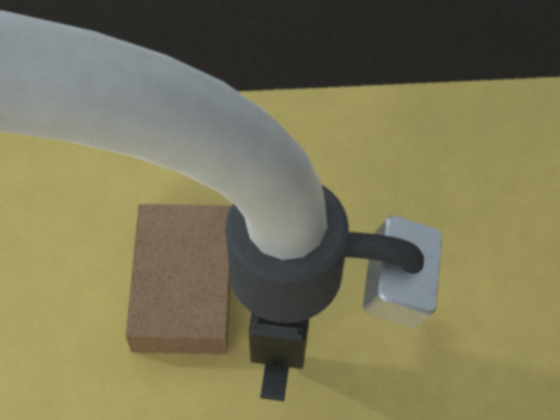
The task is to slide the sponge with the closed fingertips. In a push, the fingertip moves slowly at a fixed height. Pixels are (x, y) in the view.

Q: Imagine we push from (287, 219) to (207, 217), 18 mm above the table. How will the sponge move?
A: It slides, and turns counterclockwise by about 15° (seen from above).
